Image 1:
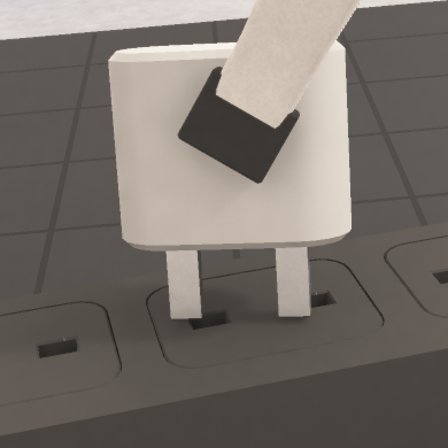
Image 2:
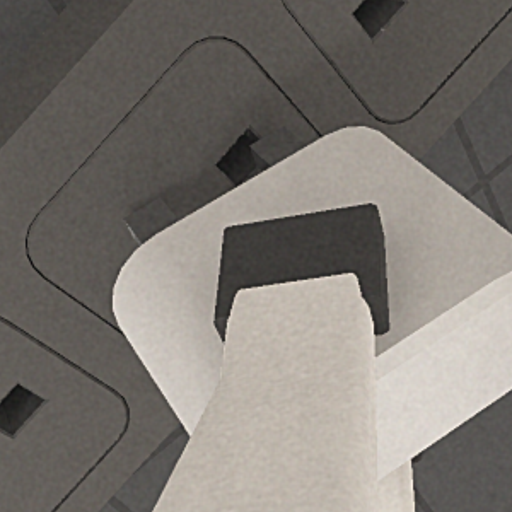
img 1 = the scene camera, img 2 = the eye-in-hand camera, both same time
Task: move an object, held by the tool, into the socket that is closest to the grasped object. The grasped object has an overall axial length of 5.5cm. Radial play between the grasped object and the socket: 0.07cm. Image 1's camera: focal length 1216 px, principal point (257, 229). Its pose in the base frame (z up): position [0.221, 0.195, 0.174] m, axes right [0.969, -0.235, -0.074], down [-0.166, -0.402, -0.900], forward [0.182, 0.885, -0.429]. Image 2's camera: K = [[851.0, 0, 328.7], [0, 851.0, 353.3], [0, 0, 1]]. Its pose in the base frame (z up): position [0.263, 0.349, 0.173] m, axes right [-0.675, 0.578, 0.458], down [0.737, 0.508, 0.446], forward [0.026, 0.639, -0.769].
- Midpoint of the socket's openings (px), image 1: (261, 309)
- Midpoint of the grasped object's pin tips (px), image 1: (241, 316)
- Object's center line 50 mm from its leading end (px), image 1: (226, 69)
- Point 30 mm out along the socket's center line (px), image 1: (250, 175)
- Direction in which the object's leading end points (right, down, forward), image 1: [0.05, 0.97, 0.22]
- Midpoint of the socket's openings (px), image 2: (196, 211)
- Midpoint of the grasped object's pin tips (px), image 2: (208, 179)
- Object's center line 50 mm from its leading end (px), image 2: (395, 381)
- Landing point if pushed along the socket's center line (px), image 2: (206, 178)
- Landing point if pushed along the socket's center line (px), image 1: (241, 319)
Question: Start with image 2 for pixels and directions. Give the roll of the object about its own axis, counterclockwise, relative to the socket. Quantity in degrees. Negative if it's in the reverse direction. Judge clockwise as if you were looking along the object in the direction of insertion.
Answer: -19.2
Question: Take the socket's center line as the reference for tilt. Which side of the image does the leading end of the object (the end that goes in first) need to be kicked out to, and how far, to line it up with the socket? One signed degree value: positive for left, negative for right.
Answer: -4.9°
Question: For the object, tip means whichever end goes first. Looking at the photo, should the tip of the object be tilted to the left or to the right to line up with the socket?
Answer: To the right.
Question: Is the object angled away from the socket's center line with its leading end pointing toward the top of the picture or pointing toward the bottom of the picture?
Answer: Up
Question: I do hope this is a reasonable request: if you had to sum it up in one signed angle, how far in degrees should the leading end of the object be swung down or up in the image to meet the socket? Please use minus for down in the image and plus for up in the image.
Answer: -12.0°
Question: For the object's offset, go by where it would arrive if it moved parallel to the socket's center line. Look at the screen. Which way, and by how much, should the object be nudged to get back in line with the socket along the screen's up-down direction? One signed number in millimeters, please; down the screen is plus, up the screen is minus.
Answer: +4.9 mm
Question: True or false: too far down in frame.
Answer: False
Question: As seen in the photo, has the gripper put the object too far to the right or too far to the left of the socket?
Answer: It has put it too far to the right.
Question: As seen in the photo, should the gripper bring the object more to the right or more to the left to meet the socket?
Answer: It should bring it more to the left.
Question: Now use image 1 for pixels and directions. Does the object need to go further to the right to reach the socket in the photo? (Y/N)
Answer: Y
